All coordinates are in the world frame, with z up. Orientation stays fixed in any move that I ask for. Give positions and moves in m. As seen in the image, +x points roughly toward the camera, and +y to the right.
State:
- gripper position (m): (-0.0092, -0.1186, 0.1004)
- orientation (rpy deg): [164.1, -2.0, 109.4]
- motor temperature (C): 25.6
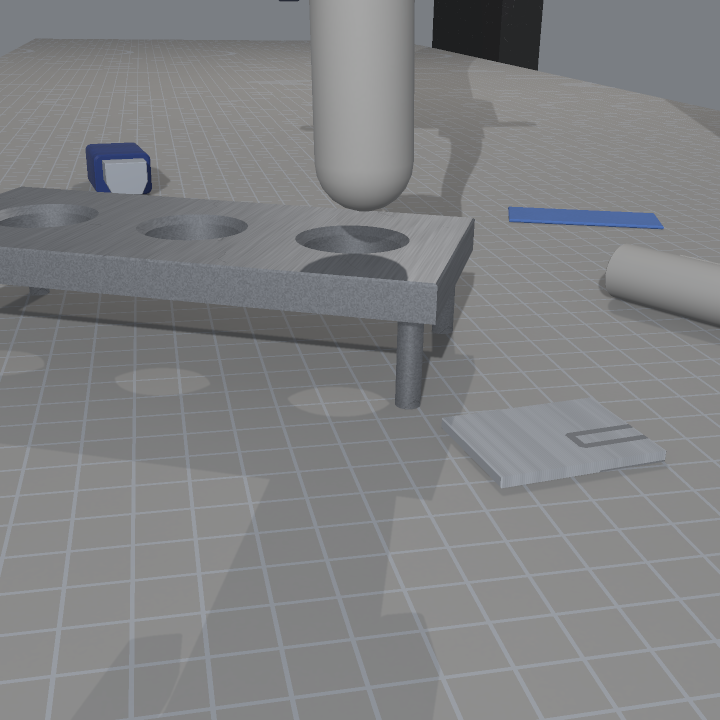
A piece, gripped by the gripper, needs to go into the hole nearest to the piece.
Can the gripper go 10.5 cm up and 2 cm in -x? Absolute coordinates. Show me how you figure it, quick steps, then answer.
Now at (-0.0092, -0.1186, 0.1004)
Move by (-0.0200, 0.0000, 0.1050)
x: -0.0092 - 0.0200 = -0.0292
y: -0.1186 + 0.0000 = -0.1186
z: 0.1004 + 0.1050 = 0.2054
Answer: (-0.0292, -0.1186, 0.2054)
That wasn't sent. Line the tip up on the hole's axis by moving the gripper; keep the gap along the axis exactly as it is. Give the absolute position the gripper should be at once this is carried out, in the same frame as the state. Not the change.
(-0.0156, -0.1219, 0.1004)
